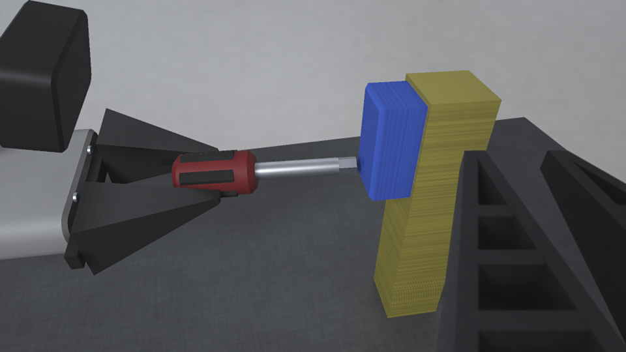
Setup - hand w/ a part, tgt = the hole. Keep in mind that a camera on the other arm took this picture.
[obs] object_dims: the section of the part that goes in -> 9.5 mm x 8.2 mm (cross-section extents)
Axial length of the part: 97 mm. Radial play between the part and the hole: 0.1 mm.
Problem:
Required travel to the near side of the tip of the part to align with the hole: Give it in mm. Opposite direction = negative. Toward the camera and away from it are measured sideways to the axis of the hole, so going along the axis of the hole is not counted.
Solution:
+1.2
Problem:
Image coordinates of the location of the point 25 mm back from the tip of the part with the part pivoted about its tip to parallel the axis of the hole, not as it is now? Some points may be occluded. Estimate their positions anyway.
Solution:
[311, 168]
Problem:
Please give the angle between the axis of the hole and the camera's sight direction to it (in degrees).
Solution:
75°
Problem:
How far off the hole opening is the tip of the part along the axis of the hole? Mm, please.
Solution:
2.8 mm
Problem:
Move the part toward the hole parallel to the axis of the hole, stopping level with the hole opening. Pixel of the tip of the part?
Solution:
[362, 164]
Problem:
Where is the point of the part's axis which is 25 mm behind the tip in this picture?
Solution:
[310, 167]
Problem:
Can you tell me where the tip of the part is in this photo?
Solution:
[357, 164]
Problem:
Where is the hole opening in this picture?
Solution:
[362, 163]
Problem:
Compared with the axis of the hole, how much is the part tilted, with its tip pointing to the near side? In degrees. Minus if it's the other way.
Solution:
+9
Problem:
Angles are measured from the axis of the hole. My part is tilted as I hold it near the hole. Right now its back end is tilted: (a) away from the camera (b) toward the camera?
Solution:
a
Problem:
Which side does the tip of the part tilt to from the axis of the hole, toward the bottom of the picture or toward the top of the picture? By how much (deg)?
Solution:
Down, 1°
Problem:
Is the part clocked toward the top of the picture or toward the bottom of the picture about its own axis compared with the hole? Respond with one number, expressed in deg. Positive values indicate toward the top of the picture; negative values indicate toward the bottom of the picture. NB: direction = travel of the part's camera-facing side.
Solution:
-8
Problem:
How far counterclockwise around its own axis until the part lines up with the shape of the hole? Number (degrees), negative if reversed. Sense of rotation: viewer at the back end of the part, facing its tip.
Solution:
+8
